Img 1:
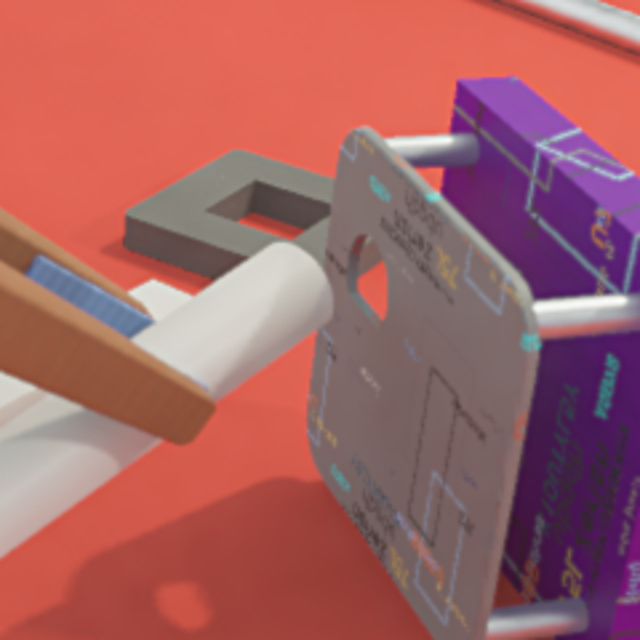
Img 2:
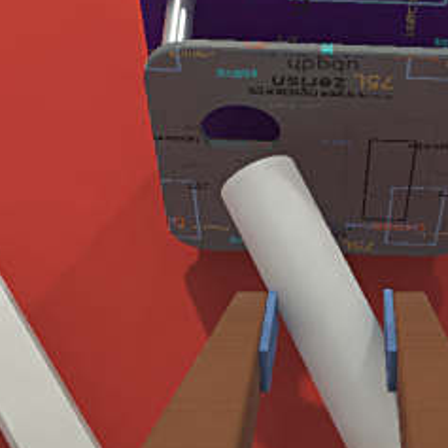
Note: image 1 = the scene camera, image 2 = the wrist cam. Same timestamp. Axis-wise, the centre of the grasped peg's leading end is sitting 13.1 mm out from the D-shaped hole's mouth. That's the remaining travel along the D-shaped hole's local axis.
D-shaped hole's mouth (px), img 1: (366, 284)
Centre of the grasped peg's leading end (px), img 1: (297, 286)
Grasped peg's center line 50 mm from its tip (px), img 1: (51, 457)
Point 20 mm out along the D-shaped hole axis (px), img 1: (242, 294)
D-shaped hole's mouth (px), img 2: (240, 132)
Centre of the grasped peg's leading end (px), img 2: (257, 178)
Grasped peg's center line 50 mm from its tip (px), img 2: (384, 426)
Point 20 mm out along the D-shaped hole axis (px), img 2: (234, 218)
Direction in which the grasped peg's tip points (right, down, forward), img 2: [-0.45, -0.85, 0.27]
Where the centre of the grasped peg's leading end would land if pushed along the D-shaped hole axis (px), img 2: (260, 123)
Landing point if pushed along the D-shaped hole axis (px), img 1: (378, 279)

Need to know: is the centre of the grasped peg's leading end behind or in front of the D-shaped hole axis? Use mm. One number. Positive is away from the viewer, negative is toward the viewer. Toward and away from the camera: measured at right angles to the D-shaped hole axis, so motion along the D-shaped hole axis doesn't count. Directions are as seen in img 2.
-3.1

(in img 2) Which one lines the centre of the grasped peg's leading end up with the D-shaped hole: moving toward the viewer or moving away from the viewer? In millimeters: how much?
Away, 3.1 mm

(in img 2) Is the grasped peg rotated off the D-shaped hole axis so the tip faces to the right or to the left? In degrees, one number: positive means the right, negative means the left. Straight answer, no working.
-28

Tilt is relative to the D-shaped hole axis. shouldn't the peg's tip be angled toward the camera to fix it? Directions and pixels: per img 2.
no

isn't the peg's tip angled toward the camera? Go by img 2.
yes

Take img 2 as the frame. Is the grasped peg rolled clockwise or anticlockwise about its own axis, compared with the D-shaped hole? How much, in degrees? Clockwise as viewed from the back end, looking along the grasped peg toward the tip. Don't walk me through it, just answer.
Anticlockwise, 3°
